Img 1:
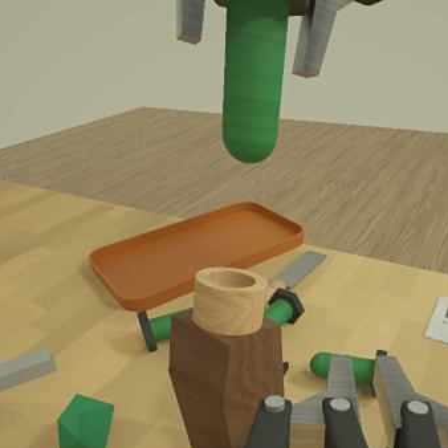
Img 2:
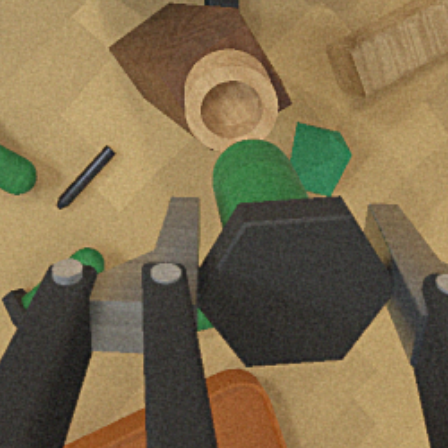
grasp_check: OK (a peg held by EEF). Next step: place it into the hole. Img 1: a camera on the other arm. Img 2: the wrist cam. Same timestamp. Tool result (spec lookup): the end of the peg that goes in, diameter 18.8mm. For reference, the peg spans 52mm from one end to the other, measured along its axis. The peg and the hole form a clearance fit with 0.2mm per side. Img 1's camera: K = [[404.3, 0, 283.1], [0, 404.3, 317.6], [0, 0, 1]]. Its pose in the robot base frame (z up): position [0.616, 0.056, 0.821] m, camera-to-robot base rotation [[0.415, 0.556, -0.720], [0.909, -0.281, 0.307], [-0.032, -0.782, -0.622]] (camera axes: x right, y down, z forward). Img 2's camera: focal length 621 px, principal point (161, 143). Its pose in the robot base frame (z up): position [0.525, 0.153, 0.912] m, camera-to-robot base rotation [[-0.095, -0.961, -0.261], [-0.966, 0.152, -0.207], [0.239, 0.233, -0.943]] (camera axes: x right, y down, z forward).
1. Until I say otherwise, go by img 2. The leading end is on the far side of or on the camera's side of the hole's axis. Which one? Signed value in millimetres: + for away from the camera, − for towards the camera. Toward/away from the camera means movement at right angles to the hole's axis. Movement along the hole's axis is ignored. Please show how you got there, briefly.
Img 2: leading end at (246, 162), hole at (231, 110)
Img 1: leading end at (248, 163), hole at (232, 278)
Let g be the gap along the axis, d the offset away from img 2's camera, and s the offset to the right in img 2
s ≈ 0.9 mm
In img 2 it looks 13.1 mm out along the axis: 0.37 g + 0.93 d - 0.01 s = 13.1
In img 1 it looks 40.5 mm out along the axis: 0.95 g + 0.28 d - 0.17 s = 40.5
Solving: g = 43.8 mm, d = -3.3 mm
So: -3.3

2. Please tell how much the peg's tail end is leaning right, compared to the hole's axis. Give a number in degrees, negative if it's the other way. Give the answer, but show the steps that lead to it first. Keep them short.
Leading end at (246, 162)
50 mm back along its center line: (293, 288)
If it were straight, that would be at (276, 291)
The difference has a component of 17.6 px right
At about 5.99 px/mm, that's 17.6 / 5.99 = 2.9 mm
Its tail end leans asin(2.9 / 50) = 3° that way, so its leading end points left
So: 3
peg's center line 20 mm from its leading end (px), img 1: (252, 98)
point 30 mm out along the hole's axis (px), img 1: (240, 202)
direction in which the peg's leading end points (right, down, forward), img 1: [-0.11, 0.90, 0.43]
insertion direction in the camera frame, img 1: [-0.16, 0.90, 0.40]
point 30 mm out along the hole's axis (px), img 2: (240, 151)
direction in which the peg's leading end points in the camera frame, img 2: [-0.03, -0.40, 0.92]
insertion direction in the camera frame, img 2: [0.02, -0.41, 0.91]
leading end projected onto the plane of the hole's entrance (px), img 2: (232, 99)
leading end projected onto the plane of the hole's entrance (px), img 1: (234, 281)
